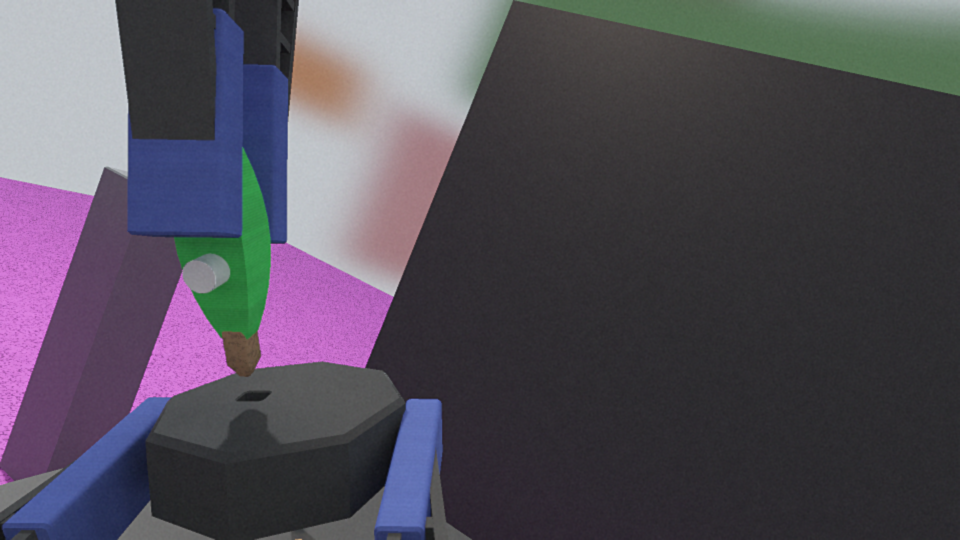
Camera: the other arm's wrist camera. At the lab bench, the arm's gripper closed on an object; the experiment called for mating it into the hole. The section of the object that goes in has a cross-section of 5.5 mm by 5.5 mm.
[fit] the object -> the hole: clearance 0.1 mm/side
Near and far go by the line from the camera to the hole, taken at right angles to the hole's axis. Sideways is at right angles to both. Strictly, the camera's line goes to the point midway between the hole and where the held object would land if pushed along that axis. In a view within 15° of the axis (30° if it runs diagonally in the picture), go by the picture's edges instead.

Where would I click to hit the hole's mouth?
(253, 395)

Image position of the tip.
(246, 374)

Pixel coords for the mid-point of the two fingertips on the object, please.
(219, 239)

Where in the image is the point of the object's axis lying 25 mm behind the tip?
(228, 262)

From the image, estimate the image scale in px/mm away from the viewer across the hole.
1.6

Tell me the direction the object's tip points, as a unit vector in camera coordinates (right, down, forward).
[-0.01, 0.95, 0.32]

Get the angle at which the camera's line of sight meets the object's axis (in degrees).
62°

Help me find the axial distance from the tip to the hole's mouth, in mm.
6 mm

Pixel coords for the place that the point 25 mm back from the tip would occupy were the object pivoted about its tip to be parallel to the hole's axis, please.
(240, 257)

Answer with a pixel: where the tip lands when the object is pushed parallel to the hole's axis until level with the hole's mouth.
(248, 400)

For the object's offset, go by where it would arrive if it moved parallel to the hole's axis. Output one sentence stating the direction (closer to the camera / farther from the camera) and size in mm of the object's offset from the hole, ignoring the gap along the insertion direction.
The object is 2 mm closer to the camera.

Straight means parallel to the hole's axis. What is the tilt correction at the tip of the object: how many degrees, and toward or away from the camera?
10° toward the camera

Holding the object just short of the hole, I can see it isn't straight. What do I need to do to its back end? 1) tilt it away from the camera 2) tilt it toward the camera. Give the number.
1

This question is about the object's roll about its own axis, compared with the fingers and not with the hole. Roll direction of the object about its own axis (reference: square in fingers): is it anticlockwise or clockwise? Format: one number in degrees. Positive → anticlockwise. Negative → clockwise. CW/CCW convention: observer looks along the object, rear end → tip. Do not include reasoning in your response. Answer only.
-6

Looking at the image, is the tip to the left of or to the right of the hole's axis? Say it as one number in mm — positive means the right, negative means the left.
-1

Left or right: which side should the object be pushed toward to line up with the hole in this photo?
right

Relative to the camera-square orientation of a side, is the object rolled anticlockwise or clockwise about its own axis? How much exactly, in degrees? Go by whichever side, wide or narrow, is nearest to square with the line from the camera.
Clockwise, 32°

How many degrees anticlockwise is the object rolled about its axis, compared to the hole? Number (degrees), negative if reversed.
-3

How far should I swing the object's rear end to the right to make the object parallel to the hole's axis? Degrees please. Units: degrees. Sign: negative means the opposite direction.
5

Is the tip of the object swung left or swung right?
It's swung right.
